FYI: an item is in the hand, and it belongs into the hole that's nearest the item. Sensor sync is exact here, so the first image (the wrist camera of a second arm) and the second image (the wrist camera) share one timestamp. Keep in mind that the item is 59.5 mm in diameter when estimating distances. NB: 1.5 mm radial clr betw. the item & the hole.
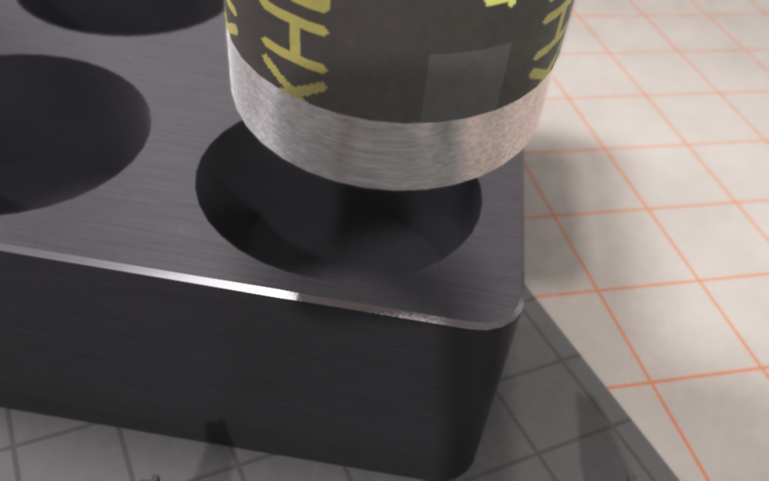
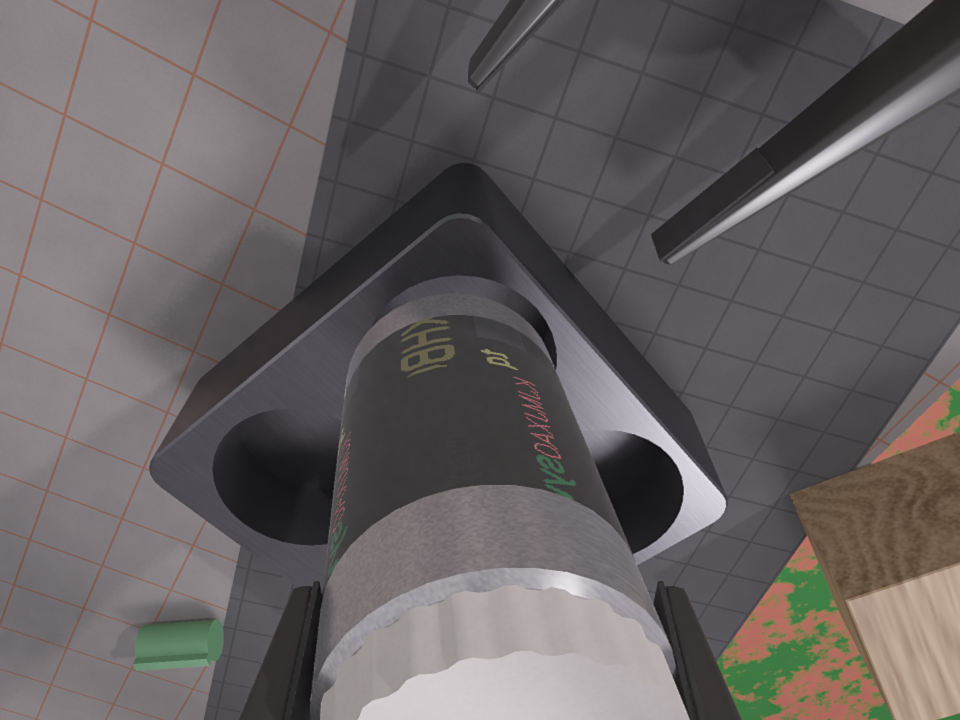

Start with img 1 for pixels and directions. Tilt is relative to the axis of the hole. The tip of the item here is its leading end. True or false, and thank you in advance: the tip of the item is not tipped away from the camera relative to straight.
False
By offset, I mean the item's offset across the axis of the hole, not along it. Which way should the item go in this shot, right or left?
It should go left.
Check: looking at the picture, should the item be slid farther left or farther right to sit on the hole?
Farther left
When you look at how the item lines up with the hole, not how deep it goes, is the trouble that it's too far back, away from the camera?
No
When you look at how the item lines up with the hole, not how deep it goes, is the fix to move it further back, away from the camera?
Yes
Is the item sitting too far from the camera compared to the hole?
No
